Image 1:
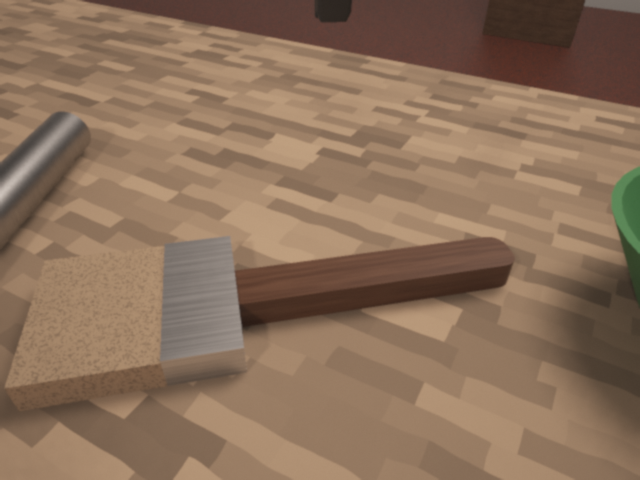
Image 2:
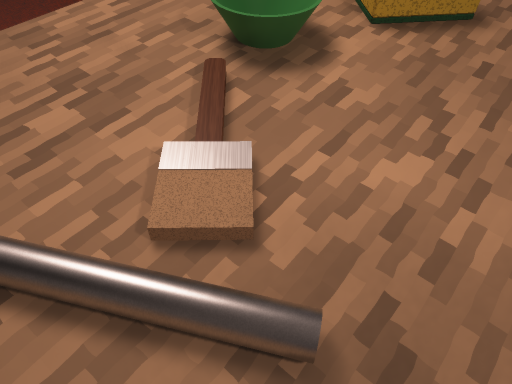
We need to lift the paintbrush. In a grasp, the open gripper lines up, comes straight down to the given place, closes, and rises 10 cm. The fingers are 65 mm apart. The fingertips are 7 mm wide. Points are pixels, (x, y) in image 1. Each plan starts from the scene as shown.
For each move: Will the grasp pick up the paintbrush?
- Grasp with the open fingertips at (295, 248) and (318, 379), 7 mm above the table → Yes.
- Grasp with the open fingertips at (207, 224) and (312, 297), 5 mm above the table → No.
